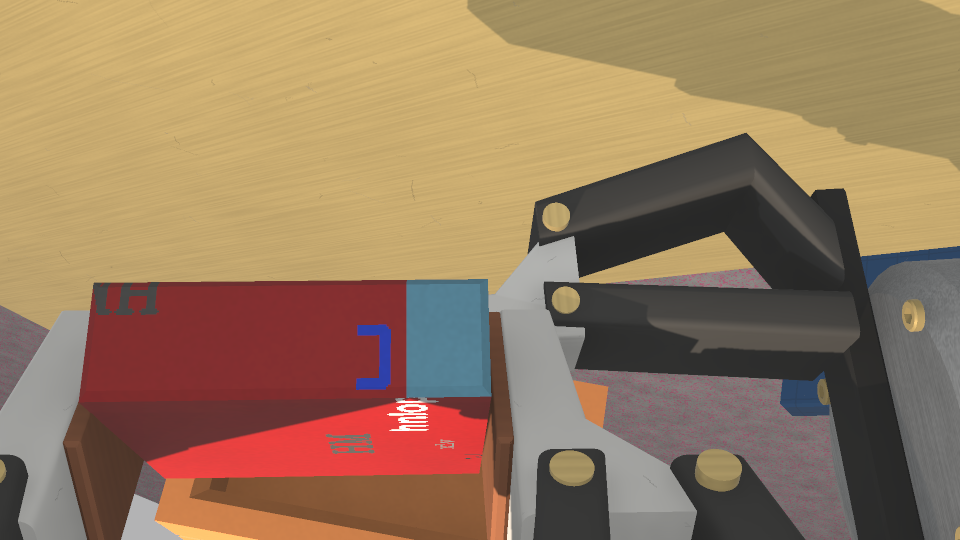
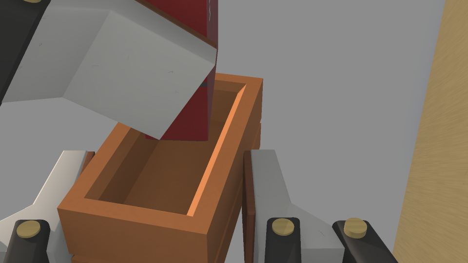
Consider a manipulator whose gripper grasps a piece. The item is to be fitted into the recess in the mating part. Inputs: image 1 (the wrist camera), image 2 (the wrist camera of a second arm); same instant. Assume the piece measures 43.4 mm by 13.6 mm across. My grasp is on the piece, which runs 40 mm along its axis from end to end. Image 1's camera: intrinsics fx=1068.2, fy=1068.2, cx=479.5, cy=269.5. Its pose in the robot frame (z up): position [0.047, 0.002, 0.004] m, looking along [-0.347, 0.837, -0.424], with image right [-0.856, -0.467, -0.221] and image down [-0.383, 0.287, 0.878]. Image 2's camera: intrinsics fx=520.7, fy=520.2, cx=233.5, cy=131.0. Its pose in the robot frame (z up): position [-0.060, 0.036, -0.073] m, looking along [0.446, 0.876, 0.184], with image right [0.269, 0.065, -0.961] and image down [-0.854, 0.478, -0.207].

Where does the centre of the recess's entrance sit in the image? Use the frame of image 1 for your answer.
(388, 451)
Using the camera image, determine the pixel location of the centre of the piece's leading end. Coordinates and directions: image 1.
(325, 429)
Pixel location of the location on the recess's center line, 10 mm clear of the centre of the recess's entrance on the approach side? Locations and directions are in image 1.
(385, 435)
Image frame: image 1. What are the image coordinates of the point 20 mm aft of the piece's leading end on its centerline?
(309, 389)
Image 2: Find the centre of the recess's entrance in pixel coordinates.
(177, 132)
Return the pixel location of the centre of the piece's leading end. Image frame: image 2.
(186, 91)
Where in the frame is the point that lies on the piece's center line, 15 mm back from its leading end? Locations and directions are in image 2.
(184, 36)
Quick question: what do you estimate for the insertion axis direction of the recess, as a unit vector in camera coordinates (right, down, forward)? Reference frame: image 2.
[-0.01, 0.81, 0.59]
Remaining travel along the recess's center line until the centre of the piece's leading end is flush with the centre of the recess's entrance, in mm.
6.4 mm
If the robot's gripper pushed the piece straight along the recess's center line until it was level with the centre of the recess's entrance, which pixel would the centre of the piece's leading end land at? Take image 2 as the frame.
(187, 112)
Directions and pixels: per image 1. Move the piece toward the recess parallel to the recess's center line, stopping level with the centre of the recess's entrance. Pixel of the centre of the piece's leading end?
(329, 440)
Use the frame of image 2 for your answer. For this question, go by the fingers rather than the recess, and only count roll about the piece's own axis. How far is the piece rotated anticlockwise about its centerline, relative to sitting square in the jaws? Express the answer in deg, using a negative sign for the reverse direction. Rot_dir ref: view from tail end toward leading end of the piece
0
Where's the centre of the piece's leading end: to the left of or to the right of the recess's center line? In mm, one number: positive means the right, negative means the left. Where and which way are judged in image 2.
3.0
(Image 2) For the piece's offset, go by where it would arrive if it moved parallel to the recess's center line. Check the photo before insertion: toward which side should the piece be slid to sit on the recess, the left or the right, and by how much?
The left, 3.0 mm
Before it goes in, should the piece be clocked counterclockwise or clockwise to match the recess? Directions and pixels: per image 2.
clockwise
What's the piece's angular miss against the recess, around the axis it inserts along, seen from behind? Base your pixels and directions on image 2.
11 degrees counterclockwise
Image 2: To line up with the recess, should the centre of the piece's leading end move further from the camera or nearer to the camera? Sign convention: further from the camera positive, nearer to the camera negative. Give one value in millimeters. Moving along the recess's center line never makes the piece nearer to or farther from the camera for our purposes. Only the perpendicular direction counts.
-8.4
